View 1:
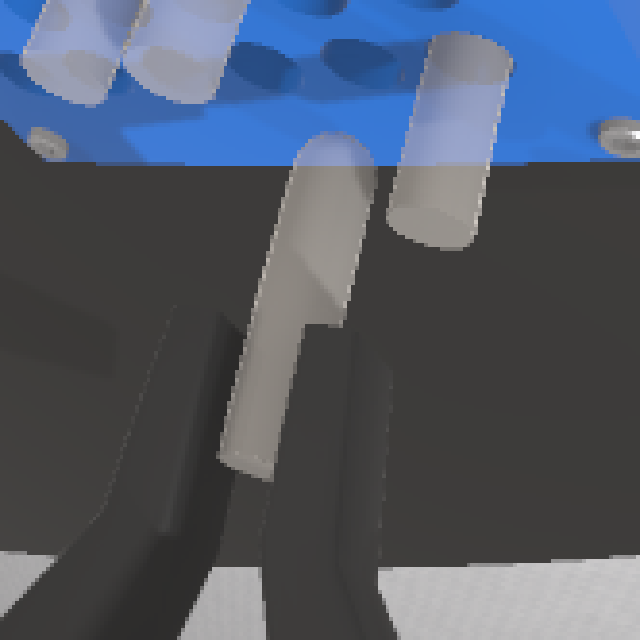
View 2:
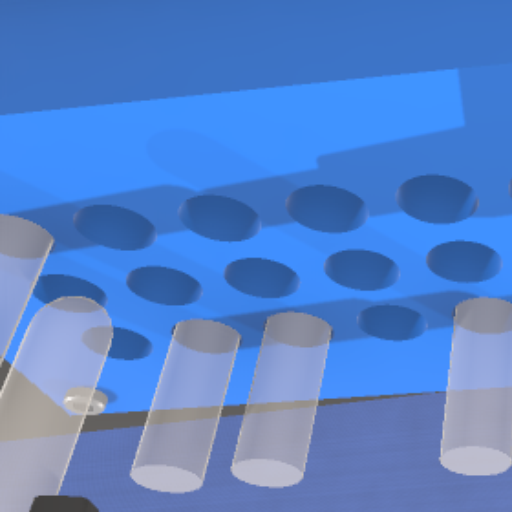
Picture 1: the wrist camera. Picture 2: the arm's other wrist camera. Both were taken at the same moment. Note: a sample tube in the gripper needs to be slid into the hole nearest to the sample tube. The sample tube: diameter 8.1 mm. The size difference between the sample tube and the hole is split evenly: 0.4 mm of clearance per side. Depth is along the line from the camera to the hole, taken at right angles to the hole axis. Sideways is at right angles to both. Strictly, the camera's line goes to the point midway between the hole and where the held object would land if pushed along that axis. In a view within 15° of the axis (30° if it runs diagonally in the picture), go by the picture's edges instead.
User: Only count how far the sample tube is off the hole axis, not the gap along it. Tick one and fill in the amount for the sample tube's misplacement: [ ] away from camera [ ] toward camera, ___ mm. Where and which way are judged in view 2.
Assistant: Away from camera, 0.8 mm

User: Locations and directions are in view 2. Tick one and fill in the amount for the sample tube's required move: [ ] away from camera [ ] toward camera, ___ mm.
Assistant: Toward camera, 0.8 mm
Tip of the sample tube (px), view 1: (344, 139)
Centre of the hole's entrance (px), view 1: (362, 63)
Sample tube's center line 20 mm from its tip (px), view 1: (294, 331)
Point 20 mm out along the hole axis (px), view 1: (312, 242)
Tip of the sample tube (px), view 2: (82, 302)
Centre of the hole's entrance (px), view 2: (115, 228)
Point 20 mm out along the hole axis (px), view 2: (50, 398)
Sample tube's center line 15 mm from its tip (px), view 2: (29, 440)
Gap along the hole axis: 9.0 mm
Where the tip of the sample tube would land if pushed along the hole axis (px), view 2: (110, 230)
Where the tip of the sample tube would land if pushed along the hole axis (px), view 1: (367, 61)

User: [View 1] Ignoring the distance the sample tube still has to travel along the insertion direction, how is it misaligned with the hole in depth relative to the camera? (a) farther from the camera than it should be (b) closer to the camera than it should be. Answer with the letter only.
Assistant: b

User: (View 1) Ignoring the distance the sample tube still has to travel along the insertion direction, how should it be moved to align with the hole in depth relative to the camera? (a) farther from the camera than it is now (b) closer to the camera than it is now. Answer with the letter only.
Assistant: a
